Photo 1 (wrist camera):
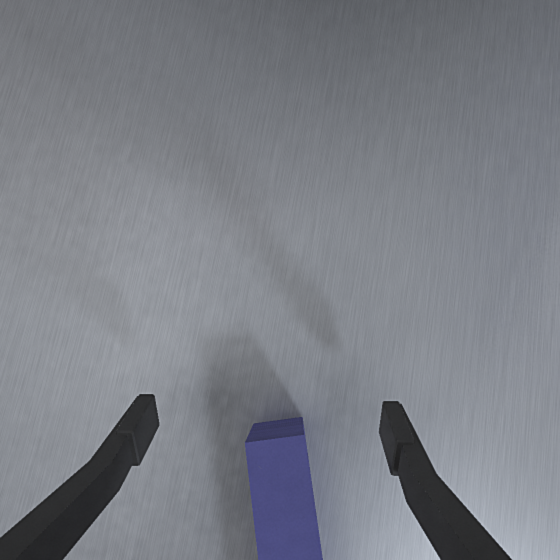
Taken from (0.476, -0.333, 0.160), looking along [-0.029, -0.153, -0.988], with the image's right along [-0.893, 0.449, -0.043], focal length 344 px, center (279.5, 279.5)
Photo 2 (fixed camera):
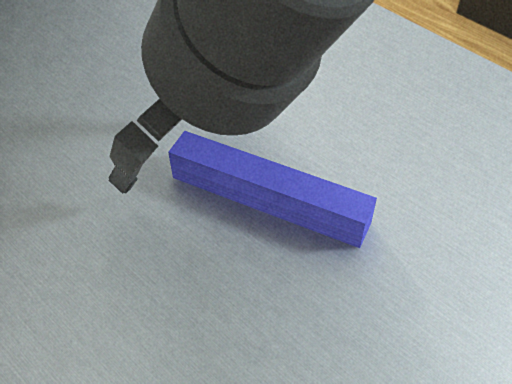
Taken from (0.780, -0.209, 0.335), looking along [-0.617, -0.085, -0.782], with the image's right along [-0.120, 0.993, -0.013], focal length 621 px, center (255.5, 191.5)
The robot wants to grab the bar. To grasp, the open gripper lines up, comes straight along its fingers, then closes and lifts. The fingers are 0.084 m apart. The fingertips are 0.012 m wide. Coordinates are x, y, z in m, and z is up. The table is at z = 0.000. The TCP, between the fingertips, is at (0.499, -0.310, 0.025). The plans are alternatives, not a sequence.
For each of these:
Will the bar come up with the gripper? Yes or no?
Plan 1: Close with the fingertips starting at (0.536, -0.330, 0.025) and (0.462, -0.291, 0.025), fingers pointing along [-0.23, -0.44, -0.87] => No
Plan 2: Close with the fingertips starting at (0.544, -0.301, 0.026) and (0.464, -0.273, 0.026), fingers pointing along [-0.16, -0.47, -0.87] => Yes
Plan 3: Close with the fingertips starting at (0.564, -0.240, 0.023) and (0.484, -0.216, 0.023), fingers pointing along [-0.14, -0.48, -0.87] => Yes
